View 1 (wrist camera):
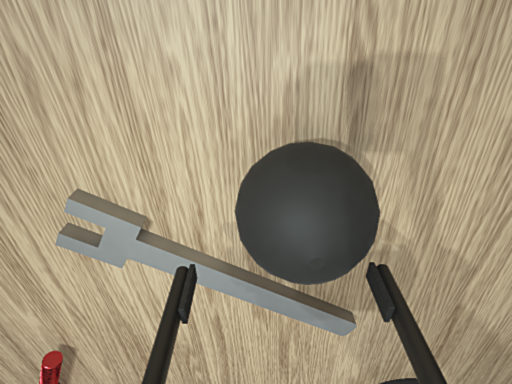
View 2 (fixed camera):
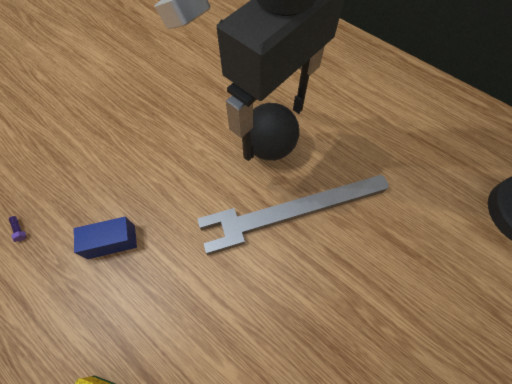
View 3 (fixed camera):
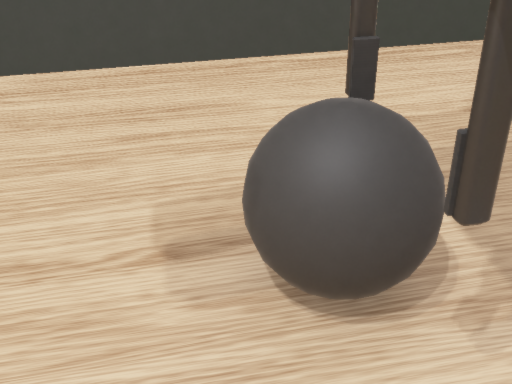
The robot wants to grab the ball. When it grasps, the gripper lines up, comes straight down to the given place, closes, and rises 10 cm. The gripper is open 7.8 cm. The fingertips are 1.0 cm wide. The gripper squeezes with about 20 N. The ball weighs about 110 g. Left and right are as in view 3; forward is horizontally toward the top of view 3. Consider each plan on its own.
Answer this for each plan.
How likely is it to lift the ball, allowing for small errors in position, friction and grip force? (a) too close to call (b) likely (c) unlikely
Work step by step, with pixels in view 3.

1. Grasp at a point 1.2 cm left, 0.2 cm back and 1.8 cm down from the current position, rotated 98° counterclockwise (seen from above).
Open fingertips: (246, 219) and (462, 180)
Their height above the table: 4.2 cm
Way in: clear.
The fingers overlap it by 2.7 cm from their tips.
Width at the pads: 6.4 cm
Once gripped, the pads press on it about 20° from head-on.
Weight: about 110 g
Center of mass: (341, 198), 1.3 cm horizontally from the middle of where it's gripped
The pads can hold that.
Answer: b

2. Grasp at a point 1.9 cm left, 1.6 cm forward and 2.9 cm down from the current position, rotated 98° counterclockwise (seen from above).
Open fingertips: (228, 219) and (426, 183)
Their height above the table: 3.0 cm
Way in: clear.
The fingers overlap it by 3.9 cm from their tips.
Width at the pads: 6.8 cm
Once gripped, the pads press on it head-on.
Weight: about 110 g
Center of mass: (341, 198), 0.6 cm horizontally from the middle of where it's gripped
The pads can hold that.
Answer: b
